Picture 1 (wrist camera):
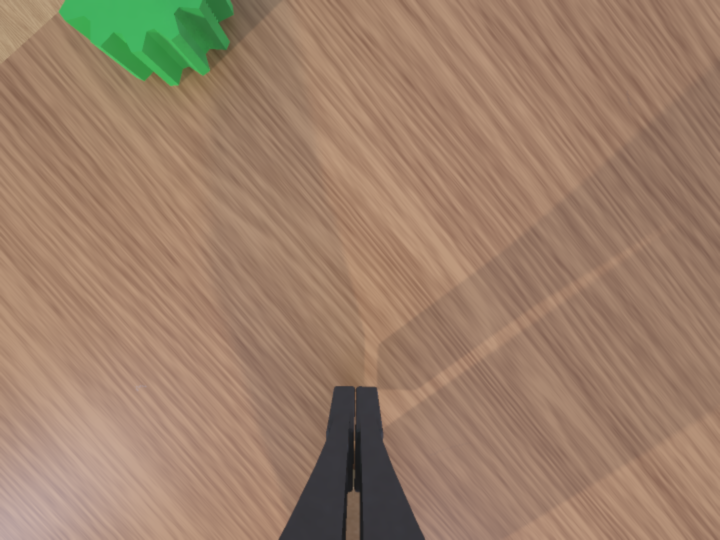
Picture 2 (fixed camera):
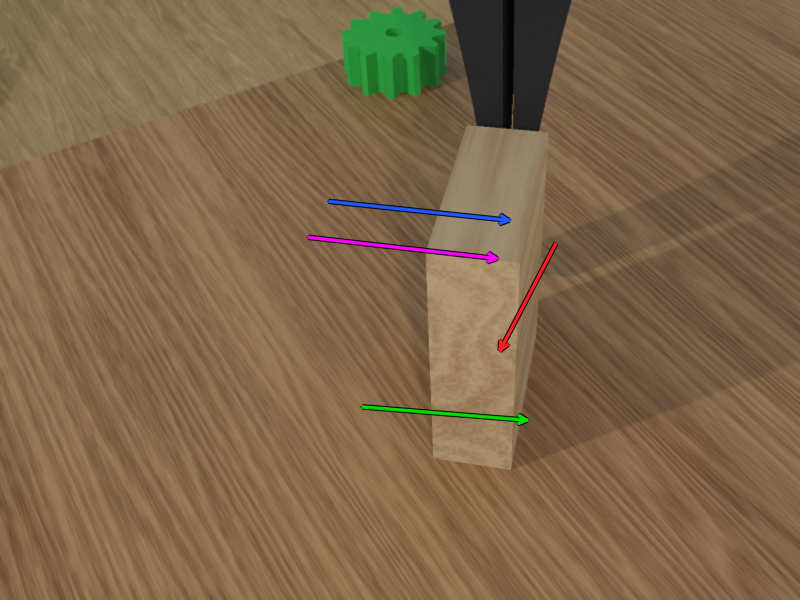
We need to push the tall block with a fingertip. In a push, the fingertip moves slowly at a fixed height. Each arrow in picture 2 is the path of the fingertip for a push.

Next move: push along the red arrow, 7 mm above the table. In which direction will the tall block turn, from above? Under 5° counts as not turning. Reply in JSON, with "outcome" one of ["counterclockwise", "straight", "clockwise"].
{"outcome": "straight"}
